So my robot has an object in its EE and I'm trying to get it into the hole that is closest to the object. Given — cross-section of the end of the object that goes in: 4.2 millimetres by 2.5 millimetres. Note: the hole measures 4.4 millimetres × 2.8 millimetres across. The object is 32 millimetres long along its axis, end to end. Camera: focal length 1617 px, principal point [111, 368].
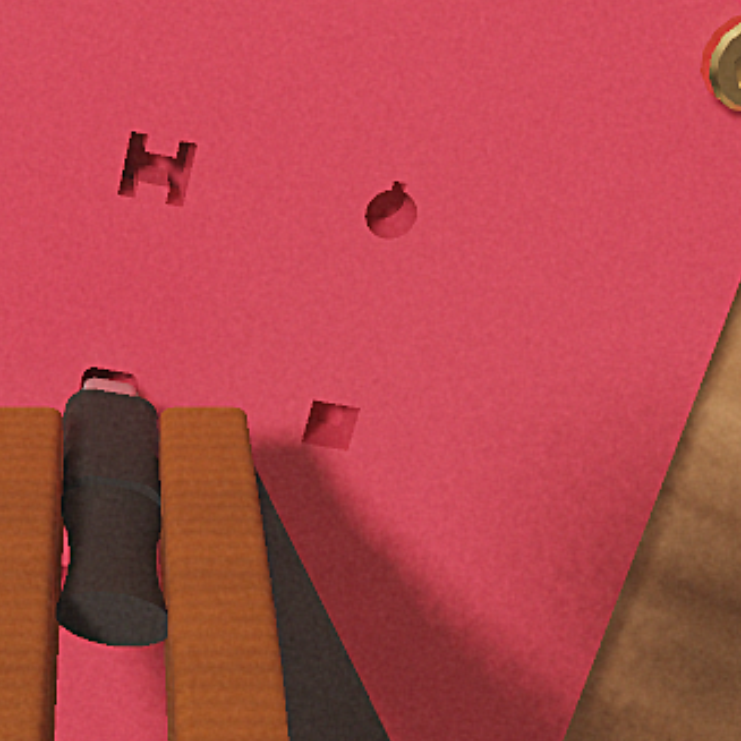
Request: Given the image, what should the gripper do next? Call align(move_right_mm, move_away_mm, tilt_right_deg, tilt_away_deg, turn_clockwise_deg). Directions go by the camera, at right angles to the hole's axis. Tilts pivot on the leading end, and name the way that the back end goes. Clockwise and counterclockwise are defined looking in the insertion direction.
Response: align(0.0, -0.1, 0, 0, 0)
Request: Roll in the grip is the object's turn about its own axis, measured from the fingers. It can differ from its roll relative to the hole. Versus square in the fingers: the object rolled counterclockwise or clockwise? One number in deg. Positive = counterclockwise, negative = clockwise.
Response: -11.5
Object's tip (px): [108, 394]
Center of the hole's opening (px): [108, 386]
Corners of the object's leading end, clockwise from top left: [85, 375], [138, 384], [131, 413], [79, 403]
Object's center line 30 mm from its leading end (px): [113, 602]
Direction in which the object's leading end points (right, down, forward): [-0.01, -0.41, 0.91]
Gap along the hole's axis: 0.13 cm
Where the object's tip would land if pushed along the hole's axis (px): [108, 387]
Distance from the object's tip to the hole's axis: 0.01 cm
